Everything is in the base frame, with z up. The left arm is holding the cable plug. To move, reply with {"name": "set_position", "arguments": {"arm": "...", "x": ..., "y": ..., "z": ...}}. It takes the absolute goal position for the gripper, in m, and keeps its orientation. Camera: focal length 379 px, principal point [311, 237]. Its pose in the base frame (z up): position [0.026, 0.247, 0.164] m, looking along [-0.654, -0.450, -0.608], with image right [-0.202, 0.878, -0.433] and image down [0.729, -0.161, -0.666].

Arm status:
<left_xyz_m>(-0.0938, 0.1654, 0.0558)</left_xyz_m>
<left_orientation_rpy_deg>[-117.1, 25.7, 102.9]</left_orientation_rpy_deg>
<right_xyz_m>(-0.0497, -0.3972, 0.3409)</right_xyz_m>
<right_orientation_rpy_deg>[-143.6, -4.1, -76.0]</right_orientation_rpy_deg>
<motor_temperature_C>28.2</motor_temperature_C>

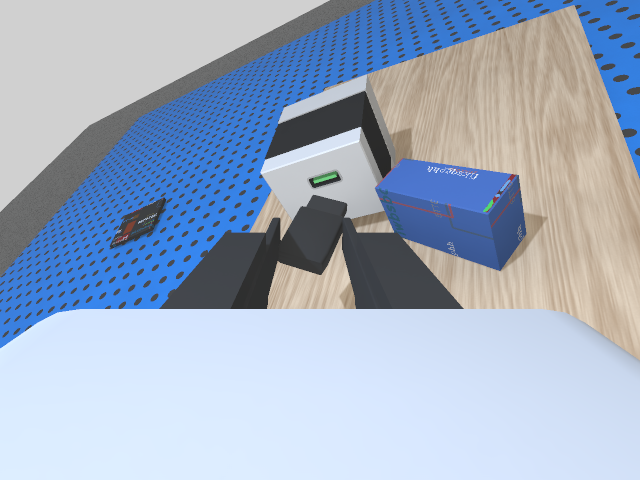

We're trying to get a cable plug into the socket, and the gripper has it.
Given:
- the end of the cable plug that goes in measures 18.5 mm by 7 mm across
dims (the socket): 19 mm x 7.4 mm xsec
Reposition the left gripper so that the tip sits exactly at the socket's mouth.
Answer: {"name": "set_position", "arguments": {"arm": "left", "x": -0.1295, "y": 0.1511, "z": 0.0463}}
